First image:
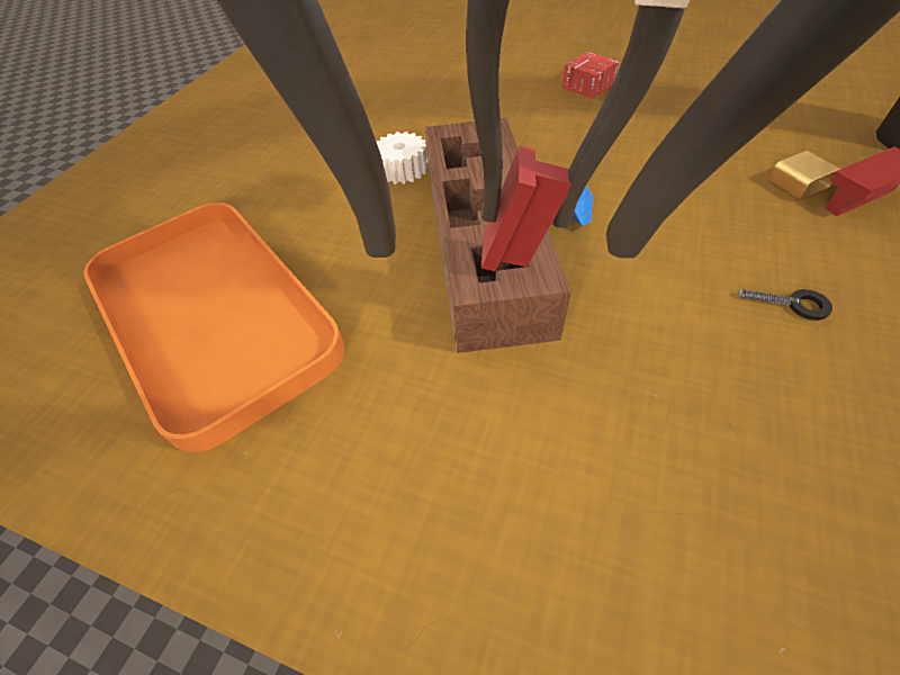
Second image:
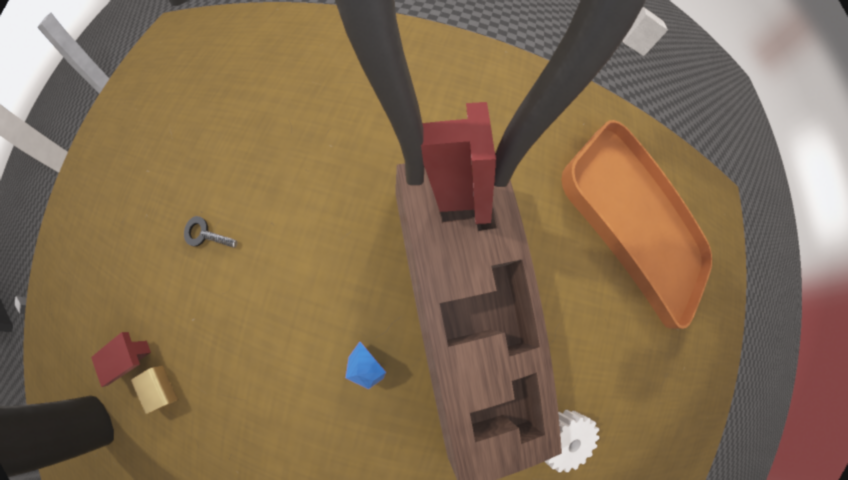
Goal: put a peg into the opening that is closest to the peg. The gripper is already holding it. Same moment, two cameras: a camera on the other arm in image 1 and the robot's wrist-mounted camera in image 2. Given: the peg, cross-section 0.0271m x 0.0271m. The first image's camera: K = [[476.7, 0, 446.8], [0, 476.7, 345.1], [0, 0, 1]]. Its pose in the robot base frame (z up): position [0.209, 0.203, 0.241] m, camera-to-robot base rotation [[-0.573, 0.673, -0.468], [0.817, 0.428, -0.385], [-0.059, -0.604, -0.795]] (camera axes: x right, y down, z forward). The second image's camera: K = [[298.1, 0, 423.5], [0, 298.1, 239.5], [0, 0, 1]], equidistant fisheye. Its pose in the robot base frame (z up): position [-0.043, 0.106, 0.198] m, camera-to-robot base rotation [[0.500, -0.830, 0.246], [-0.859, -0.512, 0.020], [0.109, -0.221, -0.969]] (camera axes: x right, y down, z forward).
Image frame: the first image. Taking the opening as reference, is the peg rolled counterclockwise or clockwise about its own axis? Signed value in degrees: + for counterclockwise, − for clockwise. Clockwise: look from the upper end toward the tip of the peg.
-11
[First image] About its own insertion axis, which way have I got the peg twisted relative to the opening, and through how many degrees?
Clockwise, through 11 degrees.
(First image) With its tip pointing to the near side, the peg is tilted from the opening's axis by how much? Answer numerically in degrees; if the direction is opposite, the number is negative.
-5
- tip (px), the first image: (504,255)
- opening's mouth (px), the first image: (500,261)
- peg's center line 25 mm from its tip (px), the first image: (519,224)
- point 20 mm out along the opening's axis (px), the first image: (501,234)
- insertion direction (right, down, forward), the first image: [0.06, 0.60, 0.80]
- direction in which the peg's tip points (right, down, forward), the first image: [-0.22, 0.50, 0.84]
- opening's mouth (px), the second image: (466,206)
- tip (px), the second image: (464,201)
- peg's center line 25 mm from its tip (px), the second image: (461,178)
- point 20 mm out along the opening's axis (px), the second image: (475,193)
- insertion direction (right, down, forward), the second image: [-0.11, 0.22, 0.97]
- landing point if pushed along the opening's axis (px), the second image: (461,204)
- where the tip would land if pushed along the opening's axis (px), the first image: (504,262)
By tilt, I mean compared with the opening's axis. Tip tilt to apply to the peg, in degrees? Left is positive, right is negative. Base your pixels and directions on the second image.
+16°
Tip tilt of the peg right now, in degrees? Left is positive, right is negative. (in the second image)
-16°
